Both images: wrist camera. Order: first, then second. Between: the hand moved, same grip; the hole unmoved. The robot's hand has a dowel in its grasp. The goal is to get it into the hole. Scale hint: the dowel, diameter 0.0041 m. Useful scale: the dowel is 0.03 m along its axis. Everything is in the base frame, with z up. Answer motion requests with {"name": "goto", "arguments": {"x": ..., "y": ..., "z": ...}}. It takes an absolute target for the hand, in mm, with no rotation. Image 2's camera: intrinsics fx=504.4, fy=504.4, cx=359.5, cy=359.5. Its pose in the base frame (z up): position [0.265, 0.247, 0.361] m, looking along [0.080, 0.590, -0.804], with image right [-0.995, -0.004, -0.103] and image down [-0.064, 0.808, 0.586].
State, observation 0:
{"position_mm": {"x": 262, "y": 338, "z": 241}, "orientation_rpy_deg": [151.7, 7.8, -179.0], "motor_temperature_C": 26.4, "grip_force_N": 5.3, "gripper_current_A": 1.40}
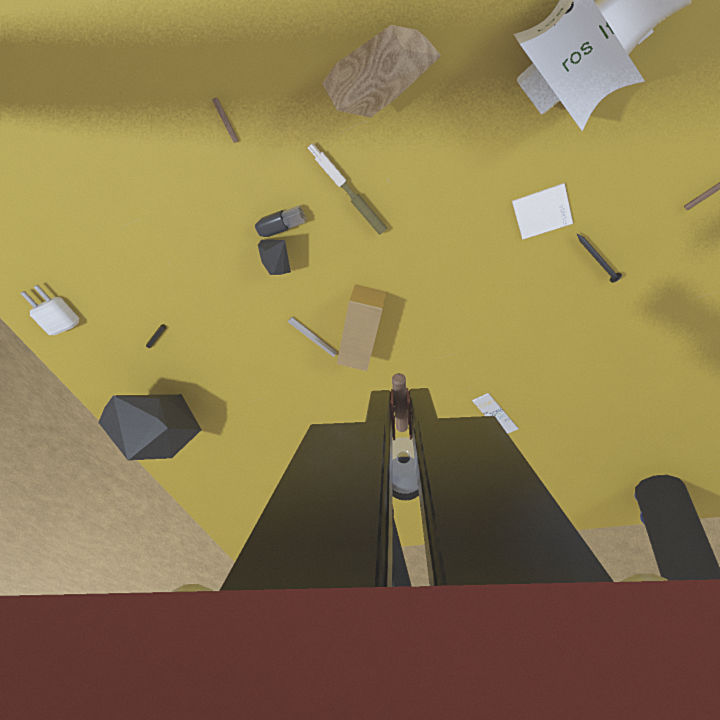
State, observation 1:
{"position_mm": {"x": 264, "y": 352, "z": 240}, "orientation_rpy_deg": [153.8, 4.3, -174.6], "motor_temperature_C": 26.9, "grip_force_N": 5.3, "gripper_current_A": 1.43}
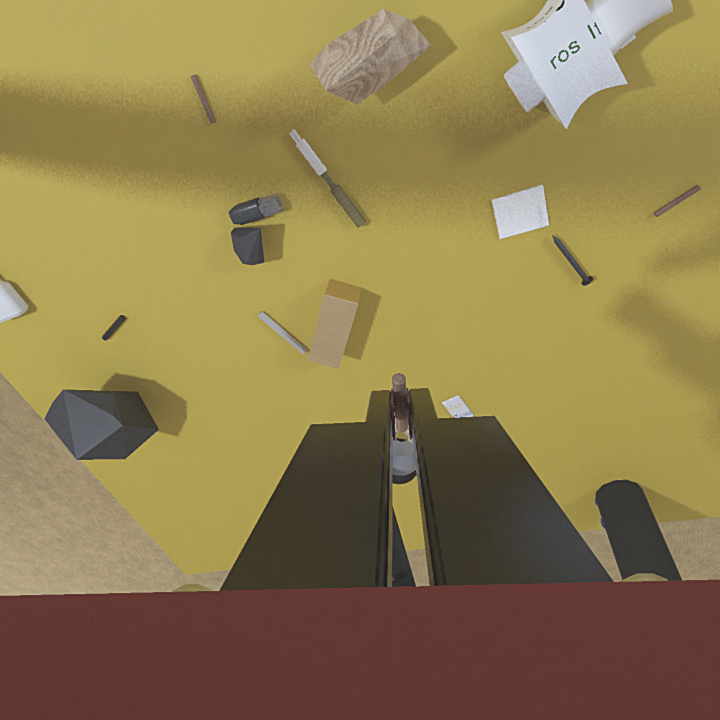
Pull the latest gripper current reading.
1.43 A
